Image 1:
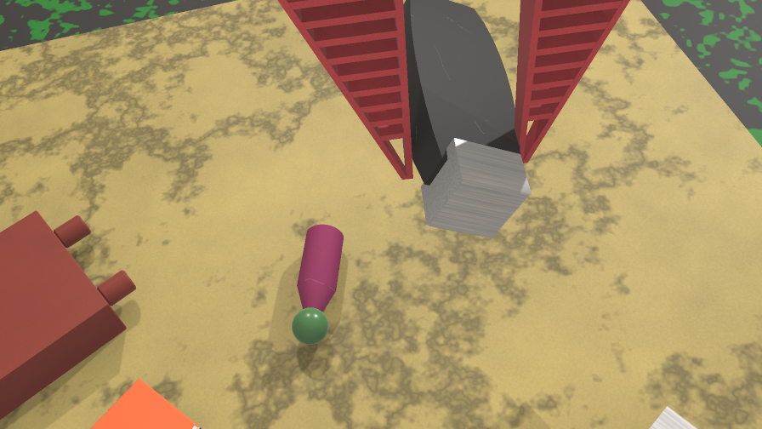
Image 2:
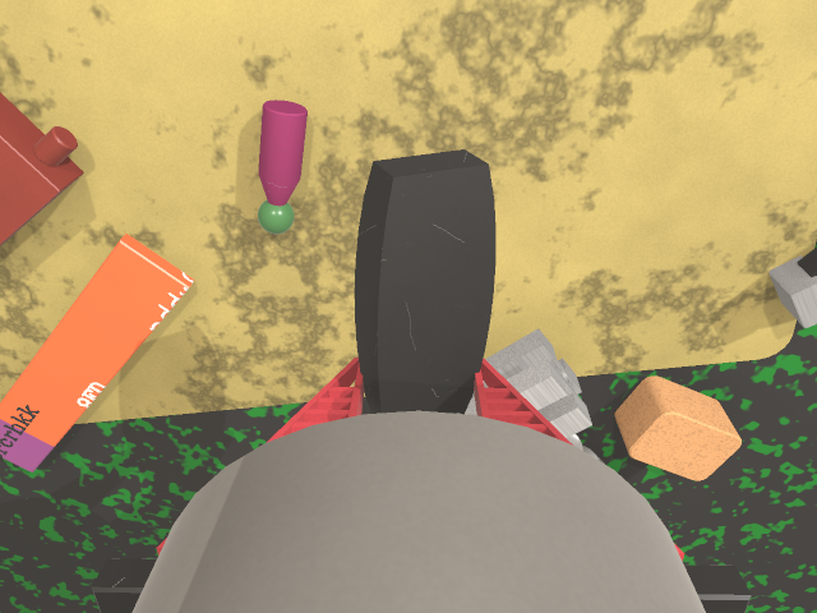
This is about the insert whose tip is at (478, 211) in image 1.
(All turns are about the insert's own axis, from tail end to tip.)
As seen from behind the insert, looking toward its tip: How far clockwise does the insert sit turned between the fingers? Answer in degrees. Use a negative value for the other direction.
-27
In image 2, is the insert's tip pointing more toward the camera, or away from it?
away
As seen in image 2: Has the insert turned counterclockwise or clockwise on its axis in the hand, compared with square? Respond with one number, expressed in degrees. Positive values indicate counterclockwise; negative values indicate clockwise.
27
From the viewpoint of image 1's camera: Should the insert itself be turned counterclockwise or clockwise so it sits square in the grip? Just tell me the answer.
counterclockwise
